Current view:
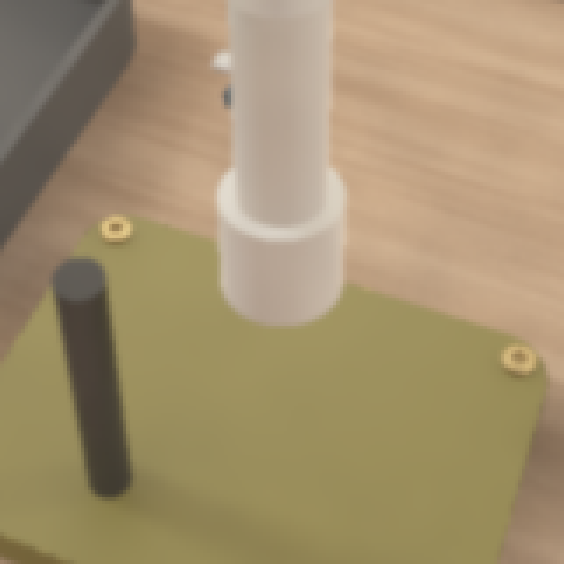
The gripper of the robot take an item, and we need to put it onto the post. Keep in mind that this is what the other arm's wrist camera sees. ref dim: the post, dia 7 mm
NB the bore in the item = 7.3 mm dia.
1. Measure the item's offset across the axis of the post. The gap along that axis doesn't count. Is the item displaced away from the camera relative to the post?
No

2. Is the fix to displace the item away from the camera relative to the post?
Yes

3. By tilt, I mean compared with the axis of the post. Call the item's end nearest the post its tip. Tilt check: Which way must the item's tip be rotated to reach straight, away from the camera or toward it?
The tip must be rotated 6° away from the camera.

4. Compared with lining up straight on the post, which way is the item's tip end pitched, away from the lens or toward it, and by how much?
Toward the lens, 6°

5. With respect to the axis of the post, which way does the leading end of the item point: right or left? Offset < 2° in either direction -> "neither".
neither

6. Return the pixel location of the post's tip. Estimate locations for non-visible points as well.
(78, 278)

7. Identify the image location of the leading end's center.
(281, 281)

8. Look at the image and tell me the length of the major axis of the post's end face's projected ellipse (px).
55

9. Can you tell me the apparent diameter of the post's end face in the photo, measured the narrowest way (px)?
43

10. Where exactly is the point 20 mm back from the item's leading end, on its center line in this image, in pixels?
(281, 162)

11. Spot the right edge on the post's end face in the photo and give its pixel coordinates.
(106, 276)

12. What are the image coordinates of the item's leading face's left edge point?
(221, 286)

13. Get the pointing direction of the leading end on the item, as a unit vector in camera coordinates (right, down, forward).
[0.03, 0.77, 0.64]

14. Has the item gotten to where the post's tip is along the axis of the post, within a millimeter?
yes

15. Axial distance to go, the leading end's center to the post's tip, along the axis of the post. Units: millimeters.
0.8 mm

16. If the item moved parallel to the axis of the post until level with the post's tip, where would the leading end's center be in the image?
(281, 285)
